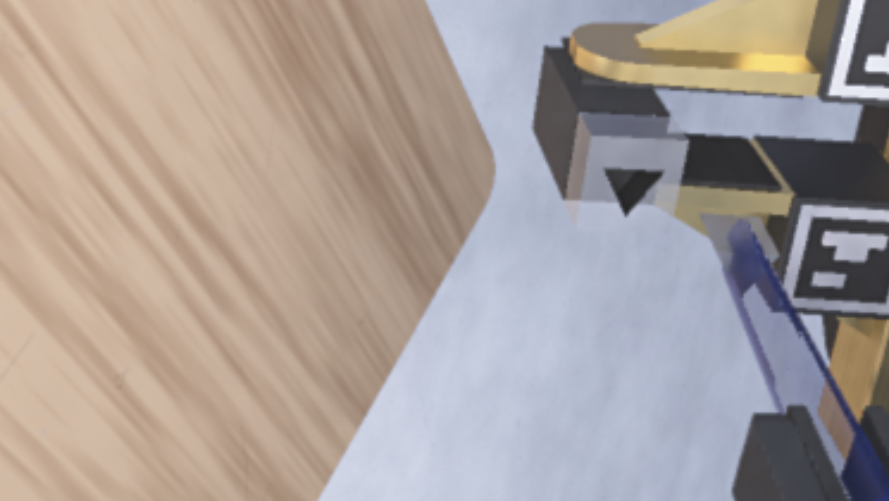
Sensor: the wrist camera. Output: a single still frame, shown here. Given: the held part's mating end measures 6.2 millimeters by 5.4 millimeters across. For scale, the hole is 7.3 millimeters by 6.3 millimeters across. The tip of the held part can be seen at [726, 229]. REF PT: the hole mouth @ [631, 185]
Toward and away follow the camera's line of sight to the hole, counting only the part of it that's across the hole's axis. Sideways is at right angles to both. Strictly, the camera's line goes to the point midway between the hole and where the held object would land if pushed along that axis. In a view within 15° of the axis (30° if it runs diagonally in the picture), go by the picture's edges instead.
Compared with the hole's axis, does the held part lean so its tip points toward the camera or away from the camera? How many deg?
away, 4 degrees
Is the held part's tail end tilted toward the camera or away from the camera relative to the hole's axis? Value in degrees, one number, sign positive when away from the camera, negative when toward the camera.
-4
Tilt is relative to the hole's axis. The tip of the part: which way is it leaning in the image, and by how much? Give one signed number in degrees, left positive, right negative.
-4°
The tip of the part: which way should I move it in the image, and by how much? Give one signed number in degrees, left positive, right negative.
4°
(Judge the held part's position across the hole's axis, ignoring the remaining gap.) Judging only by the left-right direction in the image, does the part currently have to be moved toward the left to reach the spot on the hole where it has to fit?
Yes
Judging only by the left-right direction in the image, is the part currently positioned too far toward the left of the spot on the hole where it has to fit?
No
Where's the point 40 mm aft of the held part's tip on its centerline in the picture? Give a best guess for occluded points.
[845, 485]
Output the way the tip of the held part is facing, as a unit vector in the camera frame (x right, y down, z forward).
[0.12, -0.34, 0.93]
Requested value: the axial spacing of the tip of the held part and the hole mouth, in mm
11.2 mm
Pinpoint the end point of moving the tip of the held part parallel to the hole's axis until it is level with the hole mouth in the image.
[693, 178]
